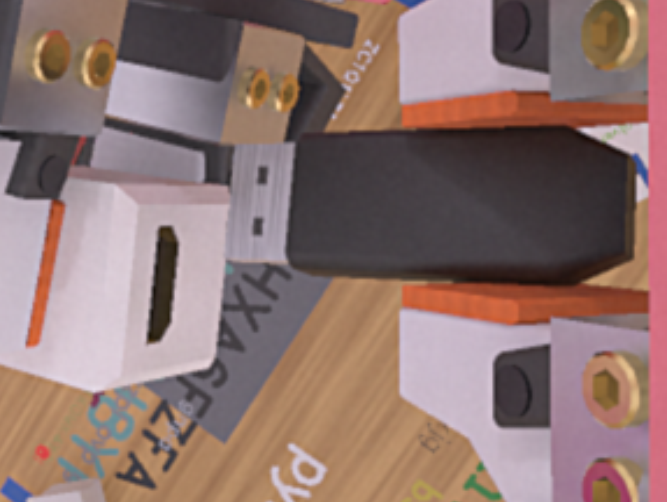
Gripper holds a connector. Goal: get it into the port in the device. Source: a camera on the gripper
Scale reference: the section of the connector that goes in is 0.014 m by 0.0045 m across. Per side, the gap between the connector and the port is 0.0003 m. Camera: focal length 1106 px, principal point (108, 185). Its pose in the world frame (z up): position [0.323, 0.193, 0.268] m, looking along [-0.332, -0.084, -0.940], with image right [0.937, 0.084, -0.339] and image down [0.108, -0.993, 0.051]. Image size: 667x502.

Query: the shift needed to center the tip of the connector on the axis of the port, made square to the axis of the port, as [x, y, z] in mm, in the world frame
[-1.8, -10.5, 5.4]
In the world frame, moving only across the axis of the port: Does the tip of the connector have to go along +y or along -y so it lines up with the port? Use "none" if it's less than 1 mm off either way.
-y
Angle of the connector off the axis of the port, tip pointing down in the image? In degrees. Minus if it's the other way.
7
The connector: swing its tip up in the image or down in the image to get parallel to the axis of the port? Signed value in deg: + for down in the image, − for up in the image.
-7
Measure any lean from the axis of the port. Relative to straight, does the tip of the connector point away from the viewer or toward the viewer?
toward
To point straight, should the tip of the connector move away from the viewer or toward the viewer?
away
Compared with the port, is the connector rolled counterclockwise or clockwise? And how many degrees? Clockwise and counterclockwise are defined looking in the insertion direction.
clockwise, 12 degrees
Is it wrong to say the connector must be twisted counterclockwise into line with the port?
No
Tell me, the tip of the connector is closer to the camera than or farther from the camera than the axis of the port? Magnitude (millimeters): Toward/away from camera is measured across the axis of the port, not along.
farther, 4 mm
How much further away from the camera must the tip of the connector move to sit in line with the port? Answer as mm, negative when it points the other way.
-4
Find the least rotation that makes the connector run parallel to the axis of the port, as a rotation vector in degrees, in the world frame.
[2, -4, -7]
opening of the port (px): (163, 284)
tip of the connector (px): (236, 204)
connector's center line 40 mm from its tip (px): (586, 206)
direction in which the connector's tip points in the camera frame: [-0.83, 0.00, 0.56]
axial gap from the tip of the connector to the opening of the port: 6 mm
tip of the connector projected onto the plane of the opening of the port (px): (197, 198)
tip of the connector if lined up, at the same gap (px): (203, 293)
